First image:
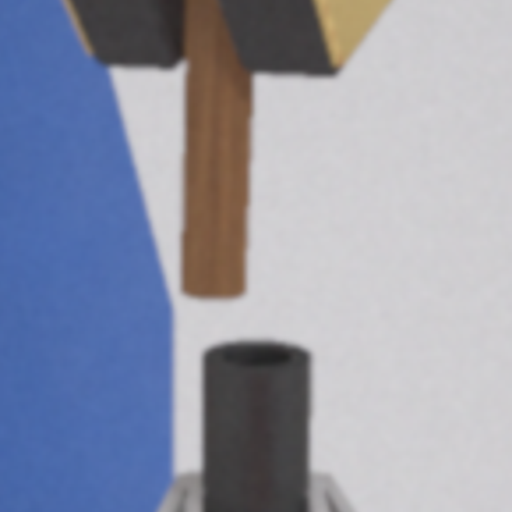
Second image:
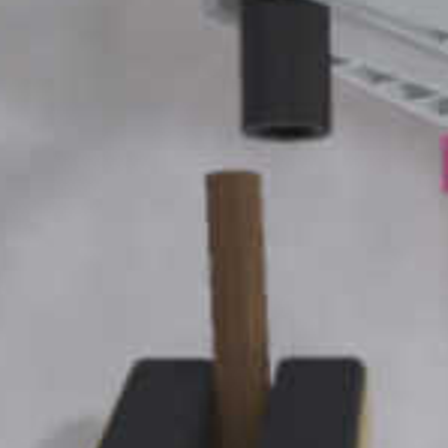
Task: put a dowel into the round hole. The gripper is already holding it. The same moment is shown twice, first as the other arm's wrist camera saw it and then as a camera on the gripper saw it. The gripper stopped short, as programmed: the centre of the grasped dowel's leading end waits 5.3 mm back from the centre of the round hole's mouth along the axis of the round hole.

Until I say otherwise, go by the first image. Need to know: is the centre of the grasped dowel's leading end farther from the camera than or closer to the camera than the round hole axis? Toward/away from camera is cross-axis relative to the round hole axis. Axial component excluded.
farther

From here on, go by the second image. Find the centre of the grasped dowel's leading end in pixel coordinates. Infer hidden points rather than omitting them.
(233, 175)

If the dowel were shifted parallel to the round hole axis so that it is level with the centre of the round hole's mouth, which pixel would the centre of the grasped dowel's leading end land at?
(232, 131)

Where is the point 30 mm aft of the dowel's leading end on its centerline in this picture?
(244, 424)

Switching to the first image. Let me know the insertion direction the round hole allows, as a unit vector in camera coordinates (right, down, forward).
[0.00, 0.96, 0.28]

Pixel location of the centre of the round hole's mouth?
(257, 355)

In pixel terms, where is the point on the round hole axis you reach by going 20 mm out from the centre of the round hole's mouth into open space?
(259, 152)

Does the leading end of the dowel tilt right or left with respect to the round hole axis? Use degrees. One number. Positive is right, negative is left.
-1.8

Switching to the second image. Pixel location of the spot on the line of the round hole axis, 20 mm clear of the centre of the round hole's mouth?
(287, 297)

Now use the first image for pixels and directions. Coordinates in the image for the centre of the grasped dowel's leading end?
(213, 291)

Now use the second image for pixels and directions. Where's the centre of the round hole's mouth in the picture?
(286, 132)

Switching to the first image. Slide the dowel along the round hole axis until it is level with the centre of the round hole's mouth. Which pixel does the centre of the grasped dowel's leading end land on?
(213, 341)

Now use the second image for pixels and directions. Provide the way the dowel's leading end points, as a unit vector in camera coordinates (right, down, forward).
[-0.05, -1.00, 0.02]

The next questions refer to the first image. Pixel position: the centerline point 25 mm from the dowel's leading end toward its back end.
(220, 38)

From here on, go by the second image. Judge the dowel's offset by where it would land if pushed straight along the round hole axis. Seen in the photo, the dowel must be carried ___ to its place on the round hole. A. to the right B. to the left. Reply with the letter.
A

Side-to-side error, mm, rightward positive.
-6.4 mm
